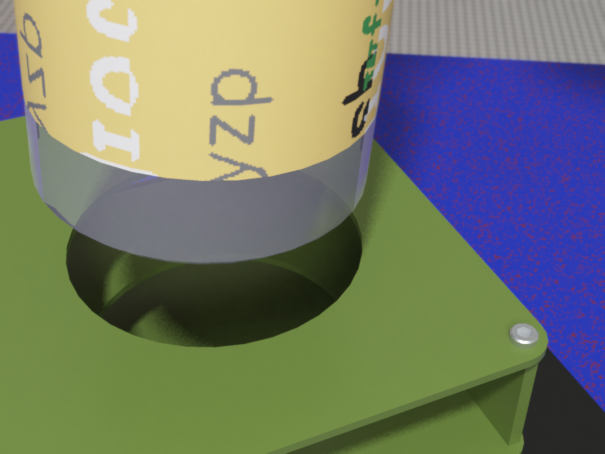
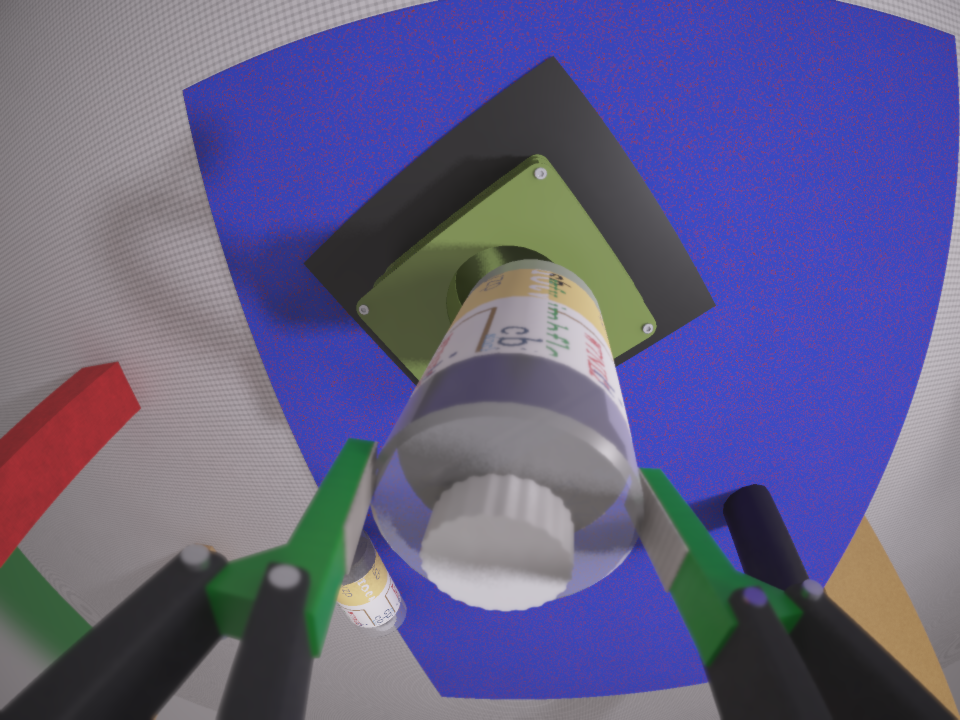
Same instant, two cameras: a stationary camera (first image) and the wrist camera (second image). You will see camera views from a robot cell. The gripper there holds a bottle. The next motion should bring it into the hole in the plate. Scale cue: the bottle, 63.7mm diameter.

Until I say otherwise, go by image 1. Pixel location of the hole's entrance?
[215, 240]
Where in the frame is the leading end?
[202, 166]
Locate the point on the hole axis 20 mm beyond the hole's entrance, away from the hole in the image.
[210, 166]
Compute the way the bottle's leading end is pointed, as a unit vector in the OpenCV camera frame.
[-0.09, 0.80, 0.59]
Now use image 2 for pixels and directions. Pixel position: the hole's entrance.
[509, 307]
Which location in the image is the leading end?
[531, 327]
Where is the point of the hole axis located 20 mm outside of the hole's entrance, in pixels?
[507, 323]
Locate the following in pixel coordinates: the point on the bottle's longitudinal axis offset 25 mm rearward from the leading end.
[528, 349]
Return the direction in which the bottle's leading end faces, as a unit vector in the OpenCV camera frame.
[0.15, -0.43, 0.89]
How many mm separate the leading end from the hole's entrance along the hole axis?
28.2 mm
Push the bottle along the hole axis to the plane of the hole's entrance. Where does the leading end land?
[531, 303]
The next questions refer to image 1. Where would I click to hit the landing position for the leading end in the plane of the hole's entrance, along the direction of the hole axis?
[209, 275]
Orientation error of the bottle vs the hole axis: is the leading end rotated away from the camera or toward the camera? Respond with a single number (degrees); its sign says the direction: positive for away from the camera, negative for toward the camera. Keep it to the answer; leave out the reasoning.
-1
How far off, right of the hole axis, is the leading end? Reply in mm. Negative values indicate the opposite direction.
-1.7
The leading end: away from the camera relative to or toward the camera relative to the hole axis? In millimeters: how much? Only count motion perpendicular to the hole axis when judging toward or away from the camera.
11.4 mm toward
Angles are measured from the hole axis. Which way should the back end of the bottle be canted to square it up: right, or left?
It should be canted left.
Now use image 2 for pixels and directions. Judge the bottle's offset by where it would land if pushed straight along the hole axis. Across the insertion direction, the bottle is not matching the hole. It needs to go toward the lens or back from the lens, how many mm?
Back from the lens, 2.6 mm.
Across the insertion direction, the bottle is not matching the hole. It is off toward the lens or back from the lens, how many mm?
Toward the lens, 2.6 mm.
